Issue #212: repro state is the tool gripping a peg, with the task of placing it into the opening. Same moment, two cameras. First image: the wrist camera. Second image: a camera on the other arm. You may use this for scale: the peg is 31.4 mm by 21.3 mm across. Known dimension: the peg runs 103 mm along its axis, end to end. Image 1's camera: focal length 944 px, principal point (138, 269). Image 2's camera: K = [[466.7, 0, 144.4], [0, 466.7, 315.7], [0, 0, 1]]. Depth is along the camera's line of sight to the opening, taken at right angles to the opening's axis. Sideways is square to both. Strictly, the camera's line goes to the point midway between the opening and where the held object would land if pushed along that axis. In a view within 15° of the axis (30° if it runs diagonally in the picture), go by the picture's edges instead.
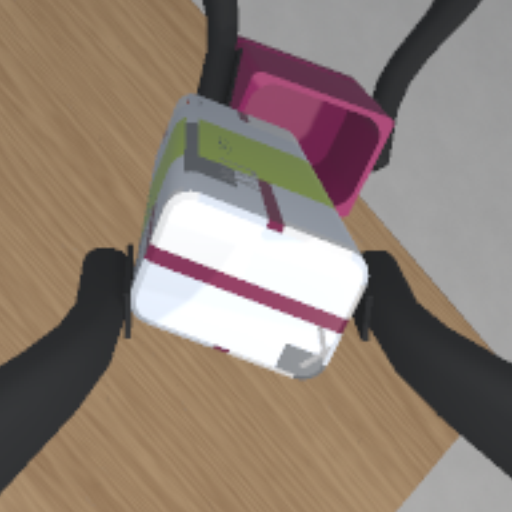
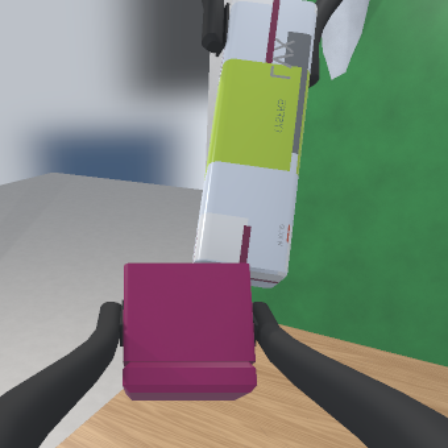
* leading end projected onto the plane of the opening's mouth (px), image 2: (236, 285)
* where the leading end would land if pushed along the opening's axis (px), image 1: (223, 147)
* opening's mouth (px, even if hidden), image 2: (183, 279)
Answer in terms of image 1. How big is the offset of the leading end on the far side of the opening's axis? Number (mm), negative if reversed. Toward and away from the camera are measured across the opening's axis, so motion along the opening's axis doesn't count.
-10
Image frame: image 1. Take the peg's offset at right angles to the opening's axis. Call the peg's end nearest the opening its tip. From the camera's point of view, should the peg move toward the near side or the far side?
Toward the far side.
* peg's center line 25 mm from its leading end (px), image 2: (245, 209)
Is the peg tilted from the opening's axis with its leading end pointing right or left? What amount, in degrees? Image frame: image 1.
1.2° right
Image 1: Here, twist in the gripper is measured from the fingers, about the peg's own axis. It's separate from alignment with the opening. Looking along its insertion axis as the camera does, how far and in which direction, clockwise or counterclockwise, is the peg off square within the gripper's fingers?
It's 20.6° clockwise off square in the fingers.
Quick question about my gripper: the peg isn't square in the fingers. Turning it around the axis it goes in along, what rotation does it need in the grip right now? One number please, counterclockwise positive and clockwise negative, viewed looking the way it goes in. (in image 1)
20.6°
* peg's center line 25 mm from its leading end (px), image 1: (228, 173)
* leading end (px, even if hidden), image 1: (225, 151)
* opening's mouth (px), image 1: (302, 147)
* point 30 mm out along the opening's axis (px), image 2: (181, 198)
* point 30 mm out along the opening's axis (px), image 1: (330, 193)
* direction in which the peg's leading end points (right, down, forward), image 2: [-0.16, 0.98, -0.15]
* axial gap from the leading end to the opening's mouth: 3 mm
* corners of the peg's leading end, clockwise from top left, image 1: (184, 93), (295, 137), (264, 207), (156, 166)
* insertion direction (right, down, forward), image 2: [0.00, 0.96, -0.27]
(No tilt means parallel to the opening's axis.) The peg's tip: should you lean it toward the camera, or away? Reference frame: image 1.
toward
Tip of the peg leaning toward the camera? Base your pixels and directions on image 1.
No
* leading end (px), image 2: (236, 276)
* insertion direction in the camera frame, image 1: [-0.05, -0.46, 0.89]
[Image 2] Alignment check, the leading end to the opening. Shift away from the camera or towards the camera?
towards
